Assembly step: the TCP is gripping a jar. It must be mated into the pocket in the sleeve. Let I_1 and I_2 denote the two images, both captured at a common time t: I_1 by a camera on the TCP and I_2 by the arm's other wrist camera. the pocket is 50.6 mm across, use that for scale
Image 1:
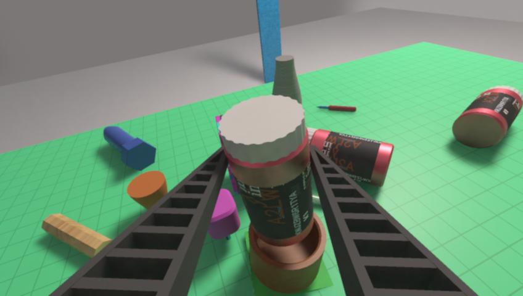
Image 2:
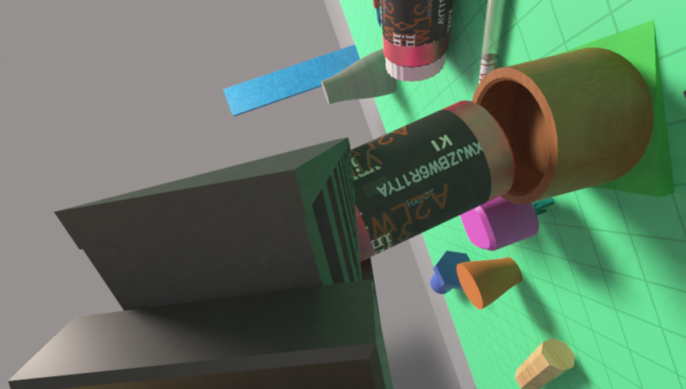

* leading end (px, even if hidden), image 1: (282, 218)
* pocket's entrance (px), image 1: (286, 230)
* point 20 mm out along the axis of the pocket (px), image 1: (288, 214)
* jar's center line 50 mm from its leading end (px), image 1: (273, 175)
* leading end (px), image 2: (480, 147)
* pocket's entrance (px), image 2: (504, 139)
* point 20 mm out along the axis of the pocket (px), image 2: (462, 149)
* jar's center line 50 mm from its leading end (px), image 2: (385, 191)
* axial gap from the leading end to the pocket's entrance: 8.2 mm
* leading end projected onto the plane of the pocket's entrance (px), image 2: (497, 143)
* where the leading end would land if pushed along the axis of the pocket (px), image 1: (282, 224)

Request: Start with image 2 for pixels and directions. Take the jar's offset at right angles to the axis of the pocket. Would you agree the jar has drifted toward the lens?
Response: No

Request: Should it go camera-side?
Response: Yes.

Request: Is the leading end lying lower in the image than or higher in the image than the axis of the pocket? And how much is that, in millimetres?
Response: lower, 1.3 mm

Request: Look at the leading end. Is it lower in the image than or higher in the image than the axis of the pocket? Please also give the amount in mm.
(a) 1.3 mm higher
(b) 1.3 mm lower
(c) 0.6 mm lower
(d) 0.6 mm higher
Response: b

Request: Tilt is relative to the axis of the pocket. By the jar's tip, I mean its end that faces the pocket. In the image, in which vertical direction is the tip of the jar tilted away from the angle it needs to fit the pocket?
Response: Up

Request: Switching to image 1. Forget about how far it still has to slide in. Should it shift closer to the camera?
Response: Yes

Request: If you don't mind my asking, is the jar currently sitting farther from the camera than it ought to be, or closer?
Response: farther
